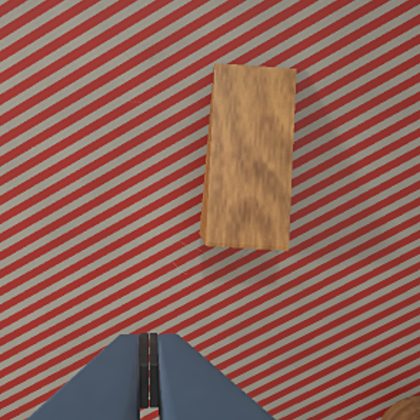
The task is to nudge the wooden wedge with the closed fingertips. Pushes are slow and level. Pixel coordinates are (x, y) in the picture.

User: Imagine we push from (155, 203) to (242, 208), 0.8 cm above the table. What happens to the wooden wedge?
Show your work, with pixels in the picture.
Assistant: In the picture, it goes mostly right.
The center of mass is at (246, 179).
The push's line passes below the center of mass.
Pushing right, below the center of mass, turns it counterclockwise.
Answer: It slides, and turns counterclockwise by about 30° (seen from above).
